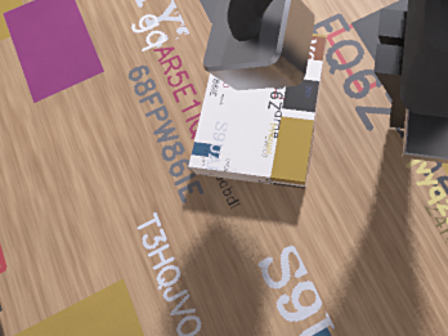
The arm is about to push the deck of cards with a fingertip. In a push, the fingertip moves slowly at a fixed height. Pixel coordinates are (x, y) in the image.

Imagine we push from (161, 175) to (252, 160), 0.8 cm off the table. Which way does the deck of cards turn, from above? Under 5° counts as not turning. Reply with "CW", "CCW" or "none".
CCW
